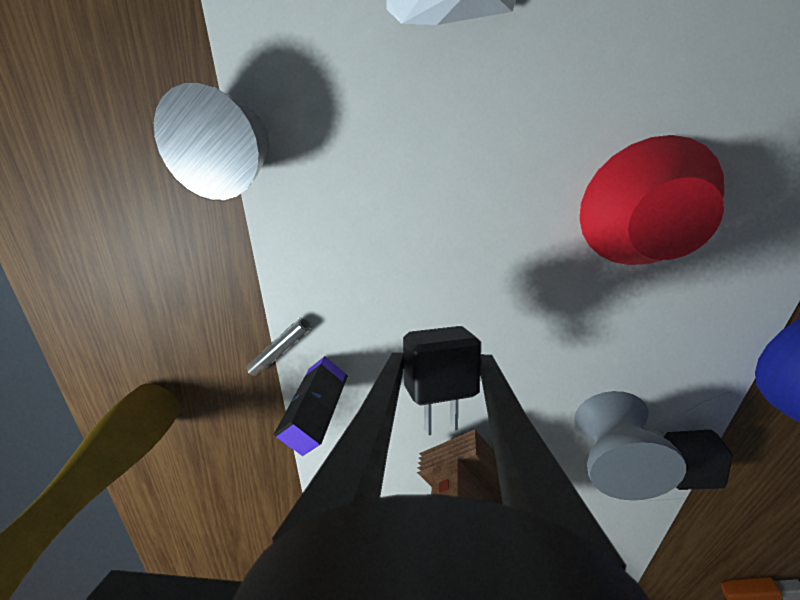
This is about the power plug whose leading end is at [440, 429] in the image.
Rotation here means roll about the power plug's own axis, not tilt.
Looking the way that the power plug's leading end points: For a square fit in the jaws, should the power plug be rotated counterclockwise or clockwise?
clockwise
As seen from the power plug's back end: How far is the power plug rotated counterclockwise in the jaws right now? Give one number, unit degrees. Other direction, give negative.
21
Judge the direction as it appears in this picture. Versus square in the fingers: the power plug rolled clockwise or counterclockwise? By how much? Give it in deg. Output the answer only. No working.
counterclockwise, 21°
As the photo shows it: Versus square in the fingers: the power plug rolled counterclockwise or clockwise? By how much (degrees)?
counterclockwise, 21°
